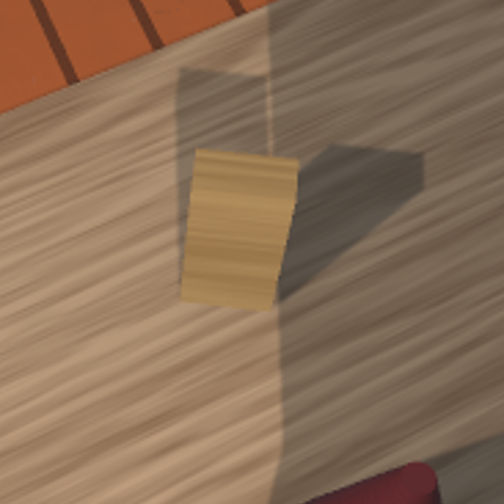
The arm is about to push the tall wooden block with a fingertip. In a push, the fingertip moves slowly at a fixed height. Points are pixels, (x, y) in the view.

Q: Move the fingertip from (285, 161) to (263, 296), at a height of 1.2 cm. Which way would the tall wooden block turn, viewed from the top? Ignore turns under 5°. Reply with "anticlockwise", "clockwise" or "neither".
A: clockwise
